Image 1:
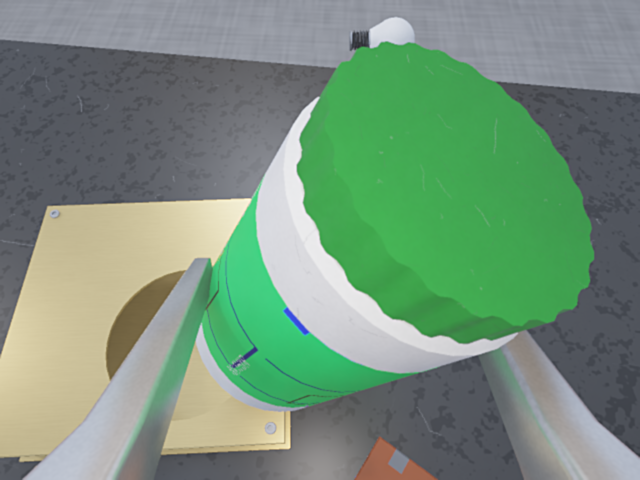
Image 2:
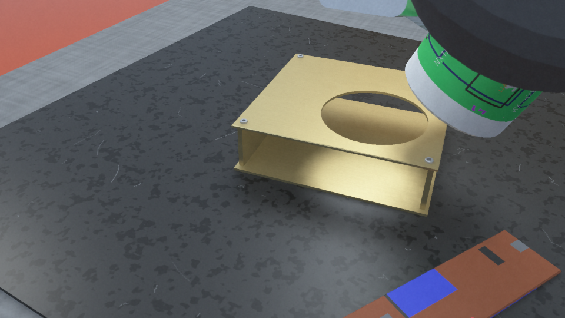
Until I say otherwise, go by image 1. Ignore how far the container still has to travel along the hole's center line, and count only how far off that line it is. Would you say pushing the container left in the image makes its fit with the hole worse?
No
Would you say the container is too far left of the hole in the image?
No
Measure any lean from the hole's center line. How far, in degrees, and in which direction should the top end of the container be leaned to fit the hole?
25° to the left
